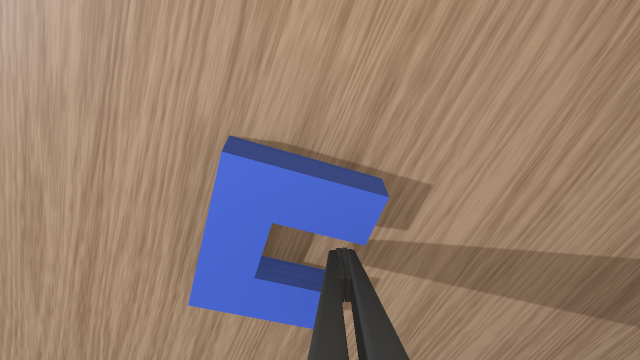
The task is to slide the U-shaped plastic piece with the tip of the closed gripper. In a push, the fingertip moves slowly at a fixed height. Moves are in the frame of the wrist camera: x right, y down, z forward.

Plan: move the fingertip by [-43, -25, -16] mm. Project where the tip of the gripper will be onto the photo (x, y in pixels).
[223, 199]

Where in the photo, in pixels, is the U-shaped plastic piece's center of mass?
[272, 242]

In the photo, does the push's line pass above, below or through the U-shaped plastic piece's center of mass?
Above it

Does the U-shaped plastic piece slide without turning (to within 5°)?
No.
